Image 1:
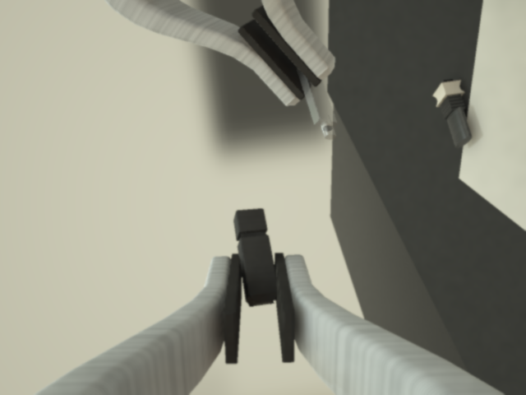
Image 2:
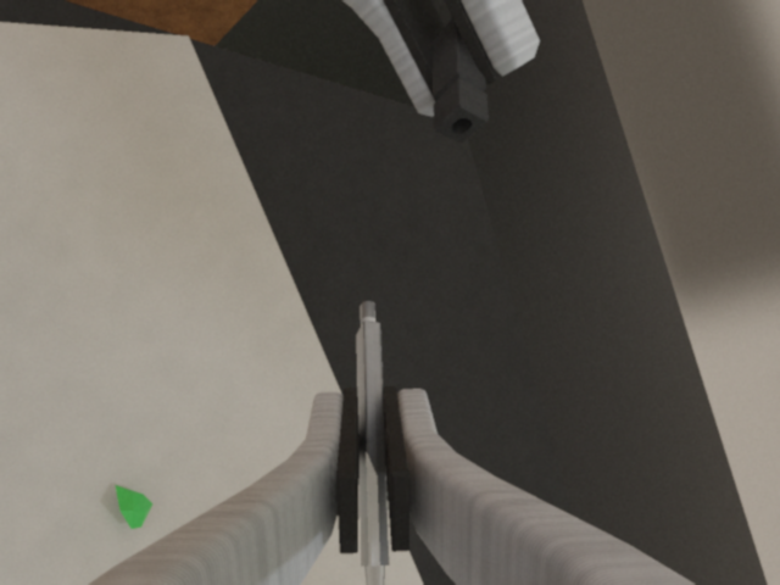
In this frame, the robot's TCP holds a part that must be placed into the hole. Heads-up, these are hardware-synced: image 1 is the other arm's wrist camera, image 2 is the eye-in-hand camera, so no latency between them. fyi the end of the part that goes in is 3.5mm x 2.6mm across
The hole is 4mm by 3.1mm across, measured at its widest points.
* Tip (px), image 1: (330, 137)
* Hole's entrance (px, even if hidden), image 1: (248, 213)
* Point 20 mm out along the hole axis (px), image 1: (237, 151)
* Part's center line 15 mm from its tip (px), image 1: (318, 100)
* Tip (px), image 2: (367, 304)
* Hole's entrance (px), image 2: (461, 126)
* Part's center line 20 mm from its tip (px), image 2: (370, 405)
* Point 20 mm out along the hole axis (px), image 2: (466, 221)
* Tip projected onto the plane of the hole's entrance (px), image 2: (370, 207)
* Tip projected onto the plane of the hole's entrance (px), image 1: (350, 204)
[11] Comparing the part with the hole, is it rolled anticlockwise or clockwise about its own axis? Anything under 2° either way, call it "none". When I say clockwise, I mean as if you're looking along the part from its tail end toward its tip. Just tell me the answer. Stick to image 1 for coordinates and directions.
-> Anticlockwise
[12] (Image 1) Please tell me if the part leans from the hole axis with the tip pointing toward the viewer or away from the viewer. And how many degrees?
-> 3° toward
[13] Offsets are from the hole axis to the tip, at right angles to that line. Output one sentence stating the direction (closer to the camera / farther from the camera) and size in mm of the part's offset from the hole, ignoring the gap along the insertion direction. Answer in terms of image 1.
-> The part is 10 mm farther from the camera.
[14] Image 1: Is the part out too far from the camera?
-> Yes
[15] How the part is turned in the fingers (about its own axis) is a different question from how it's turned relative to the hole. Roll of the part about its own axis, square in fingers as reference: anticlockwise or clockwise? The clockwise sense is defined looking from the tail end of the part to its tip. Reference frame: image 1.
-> Clockwise
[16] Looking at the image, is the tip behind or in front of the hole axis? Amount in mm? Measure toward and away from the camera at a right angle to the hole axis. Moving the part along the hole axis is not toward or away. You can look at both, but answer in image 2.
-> 24 mm behind
